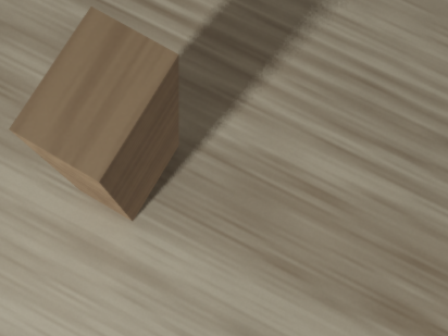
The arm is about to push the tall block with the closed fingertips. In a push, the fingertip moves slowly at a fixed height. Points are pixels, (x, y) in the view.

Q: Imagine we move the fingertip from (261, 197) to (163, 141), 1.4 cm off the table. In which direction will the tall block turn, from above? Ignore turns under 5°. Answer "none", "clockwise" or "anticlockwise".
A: anticlockwise
